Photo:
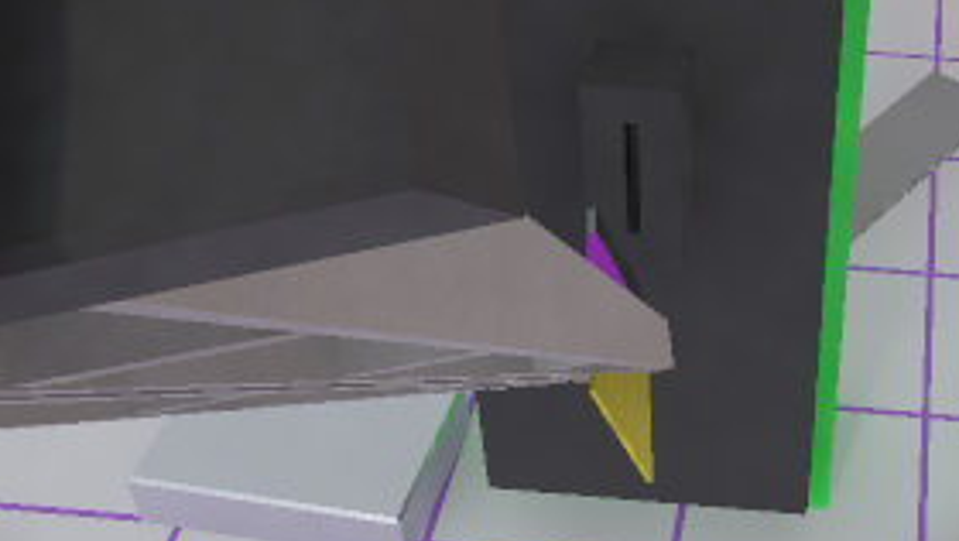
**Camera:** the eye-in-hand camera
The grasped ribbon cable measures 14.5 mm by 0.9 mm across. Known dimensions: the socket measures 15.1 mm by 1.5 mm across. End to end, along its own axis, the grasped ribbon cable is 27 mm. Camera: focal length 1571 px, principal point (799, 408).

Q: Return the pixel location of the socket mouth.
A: (632, 181)
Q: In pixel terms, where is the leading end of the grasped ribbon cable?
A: (618, 256)
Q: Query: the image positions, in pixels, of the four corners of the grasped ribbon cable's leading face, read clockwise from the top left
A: (587, 209), (595, 207), (648, 299), (640, 301)
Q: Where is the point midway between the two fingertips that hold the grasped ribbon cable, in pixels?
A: (634, 350)
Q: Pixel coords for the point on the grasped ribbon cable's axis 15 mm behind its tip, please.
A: (620, 352)
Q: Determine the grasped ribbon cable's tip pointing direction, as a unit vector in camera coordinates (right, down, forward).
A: [-0.09, -0.73, 0.68]
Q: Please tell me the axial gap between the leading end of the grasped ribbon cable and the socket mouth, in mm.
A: 10
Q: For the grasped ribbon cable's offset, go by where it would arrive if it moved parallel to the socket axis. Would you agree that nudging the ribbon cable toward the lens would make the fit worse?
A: No
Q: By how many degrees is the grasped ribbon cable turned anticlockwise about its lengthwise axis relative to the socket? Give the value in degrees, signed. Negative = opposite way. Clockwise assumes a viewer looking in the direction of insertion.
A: 21
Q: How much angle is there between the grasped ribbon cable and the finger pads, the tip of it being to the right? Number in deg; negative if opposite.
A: -10
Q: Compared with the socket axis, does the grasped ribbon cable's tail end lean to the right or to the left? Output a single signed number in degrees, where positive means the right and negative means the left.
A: 10
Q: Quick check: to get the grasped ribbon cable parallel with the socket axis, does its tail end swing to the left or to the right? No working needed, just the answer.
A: left
